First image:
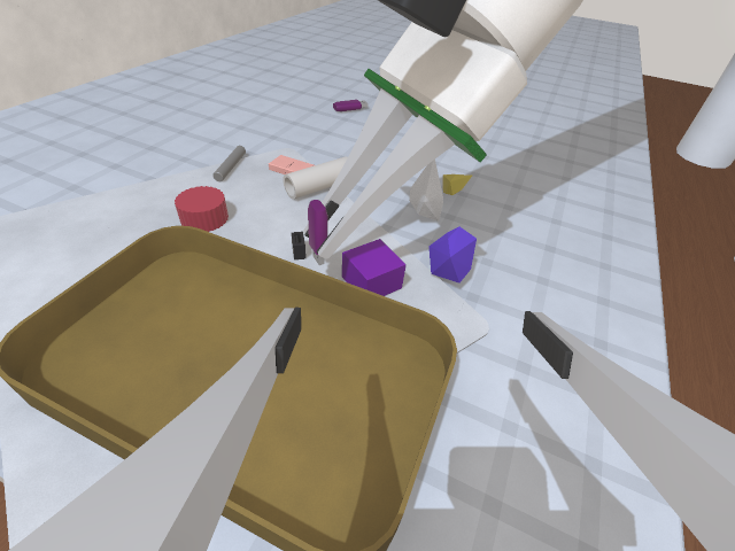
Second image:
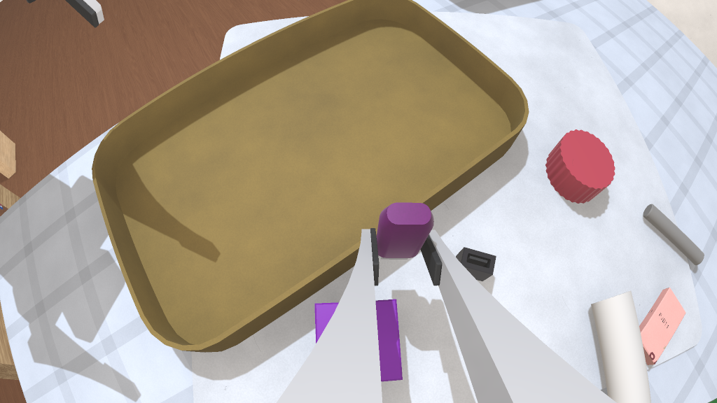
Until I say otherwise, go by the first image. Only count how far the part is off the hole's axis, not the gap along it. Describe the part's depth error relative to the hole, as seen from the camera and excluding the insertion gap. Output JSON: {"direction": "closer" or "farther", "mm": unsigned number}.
{"direction": "closer", "mm": 40}
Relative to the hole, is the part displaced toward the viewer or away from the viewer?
Toward the viewer
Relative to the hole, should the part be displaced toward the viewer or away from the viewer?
Away from the viewer
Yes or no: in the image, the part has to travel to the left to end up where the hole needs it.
Yes
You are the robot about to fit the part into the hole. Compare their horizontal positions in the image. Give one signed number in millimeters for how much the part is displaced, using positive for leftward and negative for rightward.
-15 mm
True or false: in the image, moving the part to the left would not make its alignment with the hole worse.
True
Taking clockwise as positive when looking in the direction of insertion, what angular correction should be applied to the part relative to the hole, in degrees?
16°
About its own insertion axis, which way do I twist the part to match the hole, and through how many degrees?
Clockwise, through 16 degrees.
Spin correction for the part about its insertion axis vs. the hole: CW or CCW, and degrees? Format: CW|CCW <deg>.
CW 16
